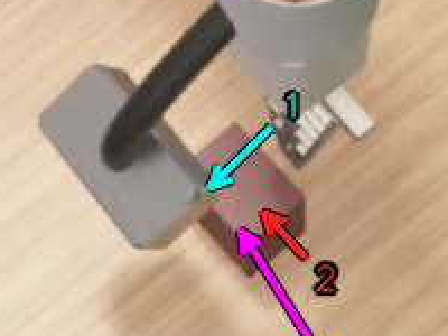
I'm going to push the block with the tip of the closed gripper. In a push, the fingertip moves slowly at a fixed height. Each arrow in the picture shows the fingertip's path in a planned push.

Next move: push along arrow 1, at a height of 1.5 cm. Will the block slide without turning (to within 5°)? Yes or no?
No
